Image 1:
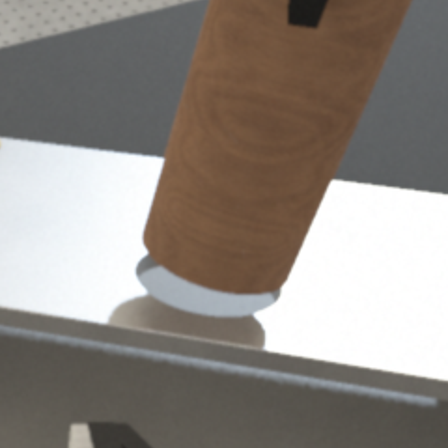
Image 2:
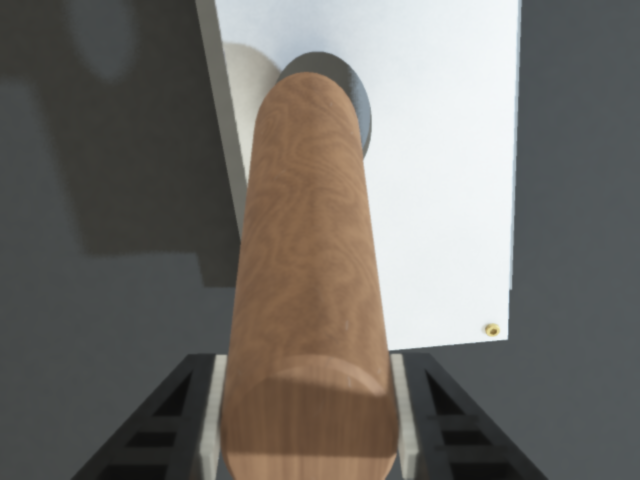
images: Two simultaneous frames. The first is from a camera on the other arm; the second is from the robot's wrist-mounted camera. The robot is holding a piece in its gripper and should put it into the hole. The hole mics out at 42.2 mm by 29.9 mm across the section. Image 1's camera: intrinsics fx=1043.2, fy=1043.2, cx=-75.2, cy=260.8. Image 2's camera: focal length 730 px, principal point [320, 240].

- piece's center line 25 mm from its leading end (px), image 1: [238, 188]
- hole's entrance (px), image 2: [321, 122]
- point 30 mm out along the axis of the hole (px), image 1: [224, 198]
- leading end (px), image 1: [213, 257]
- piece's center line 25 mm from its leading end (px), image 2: [307, 189]
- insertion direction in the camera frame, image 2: [-0.02, -0.51, 0.86]
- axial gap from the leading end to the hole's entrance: 12.4 mm
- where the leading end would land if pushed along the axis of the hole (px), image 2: [306, 124]
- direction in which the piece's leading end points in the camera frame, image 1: [-0.07, 0.72, 0.69]
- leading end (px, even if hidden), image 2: [306, 140]
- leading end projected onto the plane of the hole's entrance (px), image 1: [206, 289]
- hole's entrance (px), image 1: [207, 279]
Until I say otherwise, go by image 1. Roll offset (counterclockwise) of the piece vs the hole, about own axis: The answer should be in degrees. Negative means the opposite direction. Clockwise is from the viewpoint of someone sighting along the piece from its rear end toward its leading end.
-6
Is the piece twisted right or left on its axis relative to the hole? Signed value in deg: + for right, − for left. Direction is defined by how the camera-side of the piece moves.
-6
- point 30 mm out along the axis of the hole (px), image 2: [323, 165]
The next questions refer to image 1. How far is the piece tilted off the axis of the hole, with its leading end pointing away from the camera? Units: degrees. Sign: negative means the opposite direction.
0
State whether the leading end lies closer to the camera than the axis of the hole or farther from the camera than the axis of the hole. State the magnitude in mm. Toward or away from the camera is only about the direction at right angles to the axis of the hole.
4.3 mm closer
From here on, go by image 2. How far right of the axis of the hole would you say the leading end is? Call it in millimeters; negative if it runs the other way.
-4.3
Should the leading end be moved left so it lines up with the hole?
no
